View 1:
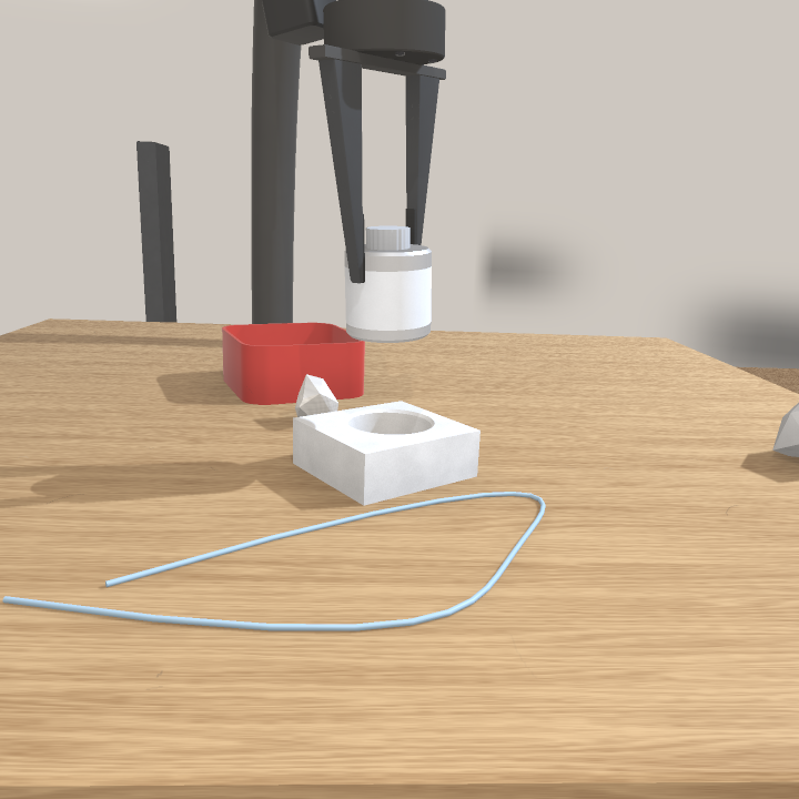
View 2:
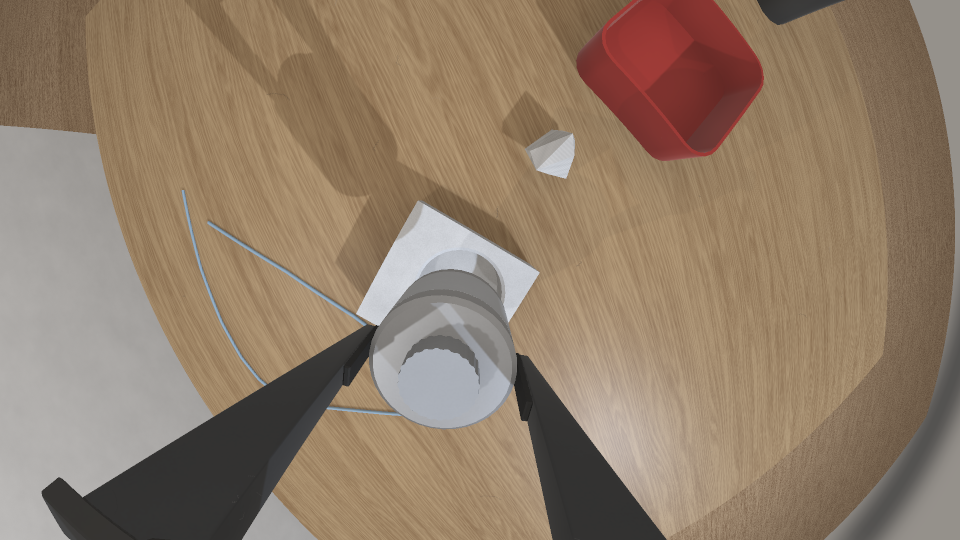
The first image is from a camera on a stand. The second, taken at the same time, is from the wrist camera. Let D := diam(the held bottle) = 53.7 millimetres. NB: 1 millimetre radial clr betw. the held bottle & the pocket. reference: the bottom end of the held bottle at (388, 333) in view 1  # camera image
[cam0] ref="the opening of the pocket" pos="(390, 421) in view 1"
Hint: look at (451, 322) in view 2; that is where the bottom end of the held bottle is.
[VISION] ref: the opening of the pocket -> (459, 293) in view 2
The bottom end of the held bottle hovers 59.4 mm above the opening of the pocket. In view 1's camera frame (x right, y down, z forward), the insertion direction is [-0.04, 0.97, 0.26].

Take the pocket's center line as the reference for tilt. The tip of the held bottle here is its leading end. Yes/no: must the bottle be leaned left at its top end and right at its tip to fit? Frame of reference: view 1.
no

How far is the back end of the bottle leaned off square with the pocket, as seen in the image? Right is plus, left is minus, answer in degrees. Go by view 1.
-2°

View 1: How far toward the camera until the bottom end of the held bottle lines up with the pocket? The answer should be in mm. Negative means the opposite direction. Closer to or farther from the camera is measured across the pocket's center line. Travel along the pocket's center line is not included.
-4.9

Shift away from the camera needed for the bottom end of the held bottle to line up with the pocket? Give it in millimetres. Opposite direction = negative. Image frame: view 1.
+4.9

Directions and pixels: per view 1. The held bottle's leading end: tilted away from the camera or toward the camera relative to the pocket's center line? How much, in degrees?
Away, 4°

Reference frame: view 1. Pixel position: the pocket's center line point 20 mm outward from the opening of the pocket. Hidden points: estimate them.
(391, 391)

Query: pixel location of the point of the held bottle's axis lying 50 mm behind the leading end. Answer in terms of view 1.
(388, 254)

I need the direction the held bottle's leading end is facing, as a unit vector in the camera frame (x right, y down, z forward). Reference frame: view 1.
[0.00, 0.95, 0.32]

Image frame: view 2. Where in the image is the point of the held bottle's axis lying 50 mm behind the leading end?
(442, 365)

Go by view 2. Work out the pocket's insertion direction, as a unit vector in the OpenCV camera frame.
[-0.09, -0.18, 0.98]

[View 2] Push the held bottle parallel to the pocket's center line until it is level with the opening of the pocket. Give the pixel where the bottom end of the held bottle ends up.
(450, 292)

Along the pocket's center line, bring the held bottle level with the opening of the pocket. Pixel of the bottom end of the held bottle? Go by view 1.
(385, 422)

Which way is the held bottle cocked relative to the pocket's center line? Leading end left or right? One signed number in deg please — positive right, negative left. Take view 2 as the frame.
+4

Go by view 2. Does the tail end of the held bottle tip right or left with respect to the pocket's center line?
Left
